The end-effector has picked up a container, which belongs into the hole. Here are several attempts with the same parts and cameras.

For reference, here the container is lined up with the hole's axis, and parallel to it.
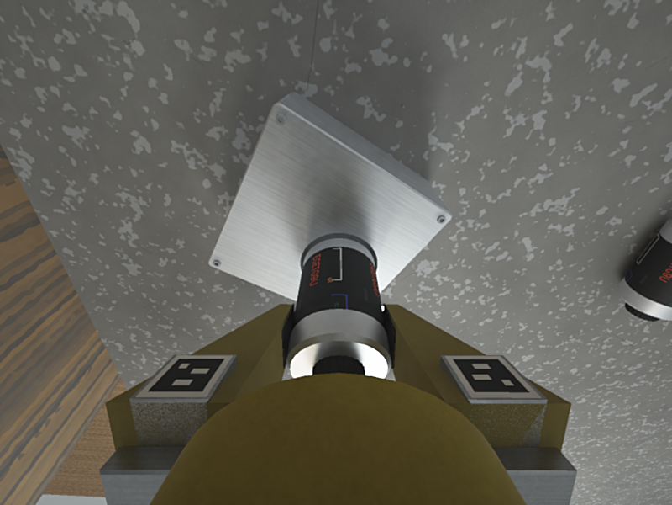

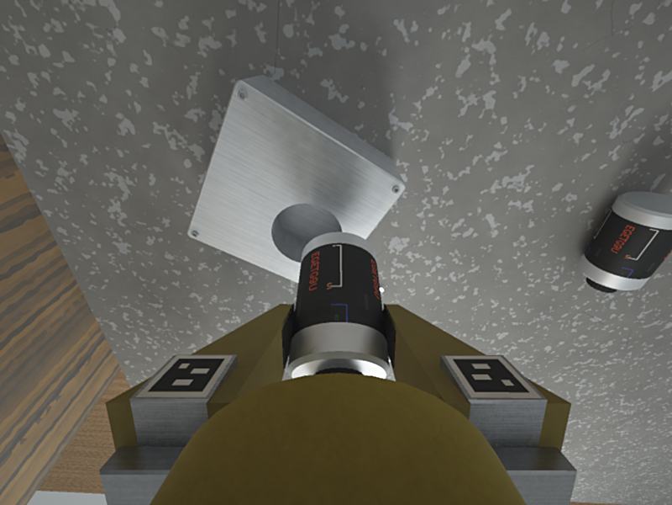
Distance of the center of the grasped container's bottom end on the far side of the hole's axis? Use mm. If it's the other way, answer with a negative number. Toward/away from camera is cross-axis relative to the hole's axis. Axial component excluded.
-3
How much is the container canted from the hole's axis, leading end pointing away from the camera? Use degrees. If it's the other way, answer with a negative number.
-11
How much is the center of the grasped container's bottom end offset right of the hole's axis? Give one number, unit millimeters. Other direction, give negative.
21
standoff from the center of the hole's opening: 25 mm

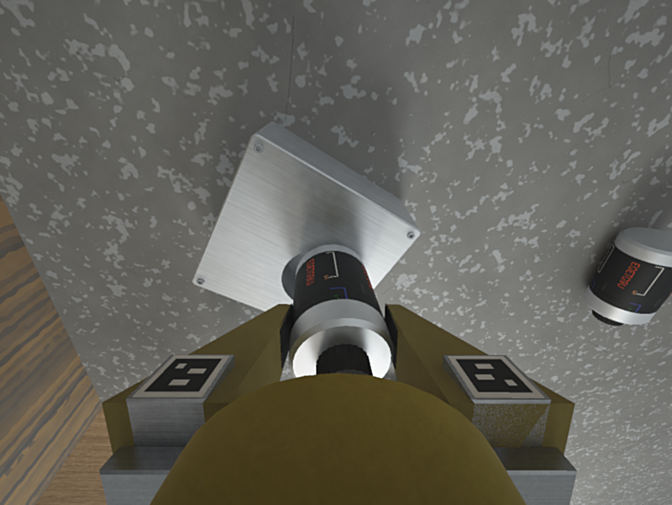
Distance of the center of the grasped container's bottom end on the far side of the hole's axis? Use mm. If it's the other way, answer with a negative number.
-8
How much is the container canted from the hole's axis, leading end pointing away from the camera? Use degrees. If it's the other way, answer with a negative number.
5
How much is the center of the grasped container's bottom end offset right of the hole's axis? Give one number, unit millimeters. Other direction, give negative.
8
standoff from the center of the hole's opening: 3 mm

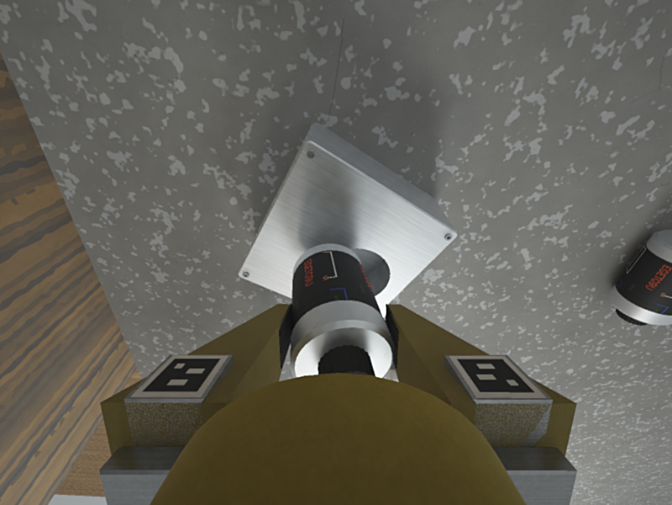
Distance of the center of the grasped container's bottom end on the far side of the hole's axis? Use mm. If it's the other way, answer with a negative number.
-13
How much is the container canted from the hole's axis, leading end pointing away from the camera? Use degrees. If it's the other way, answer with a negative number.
7
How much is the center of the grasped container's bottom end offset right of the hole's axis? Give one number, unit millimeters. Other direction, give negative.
-18
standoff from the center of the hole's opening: 11 mm

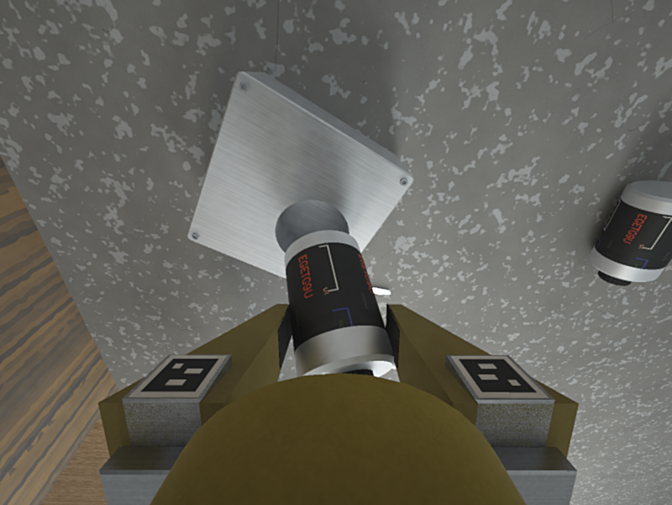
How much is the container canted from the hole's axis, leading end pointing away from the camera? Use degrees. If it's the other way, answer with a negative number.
-18
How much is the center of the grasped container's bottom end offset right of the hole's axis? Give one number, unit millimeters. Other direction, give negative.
7
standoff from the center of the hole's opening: 21 mm

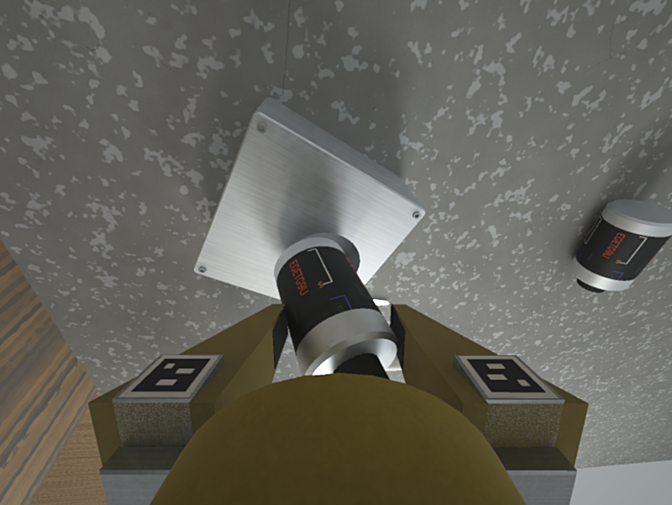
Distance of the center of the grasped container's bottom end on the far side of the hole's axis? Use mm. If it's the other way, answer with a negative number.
-7
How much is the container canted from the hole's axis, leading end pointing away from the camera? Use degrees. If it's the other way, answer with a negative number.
-3
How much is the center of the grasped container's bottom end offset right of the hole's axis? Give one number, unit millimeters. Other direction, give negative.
-9
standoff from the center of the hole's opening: 9 mm

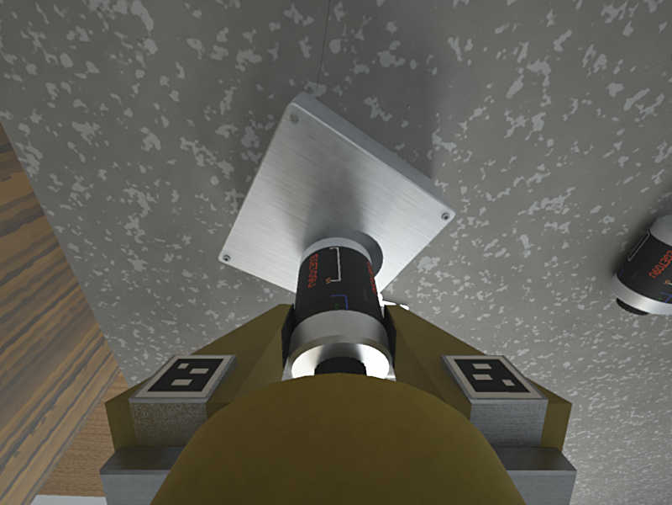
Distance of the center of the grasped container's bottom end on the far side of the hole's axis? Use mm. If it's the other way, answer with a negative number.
-2
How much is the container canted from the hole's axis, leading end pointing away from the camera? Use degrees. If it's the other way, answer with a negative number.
-1
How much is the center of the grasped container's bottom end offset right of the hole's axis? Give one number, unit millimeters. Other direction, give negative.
-7
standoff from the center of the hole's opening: 6 mm

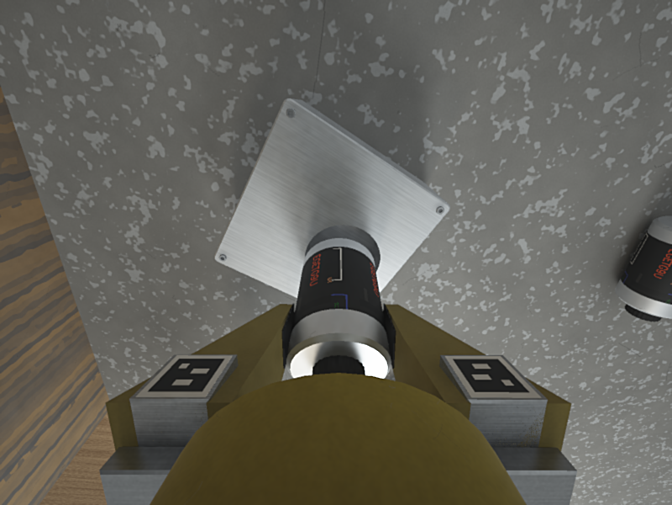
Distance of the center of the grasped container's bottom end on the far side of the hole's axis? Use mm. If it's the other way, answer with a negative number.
1
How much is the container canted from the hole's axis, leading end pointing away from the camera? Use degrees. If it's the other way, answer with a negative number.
-7
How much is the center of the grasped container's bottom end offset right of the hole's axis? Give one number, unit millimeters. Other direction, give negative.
-2
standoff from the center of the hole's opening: 5 mm
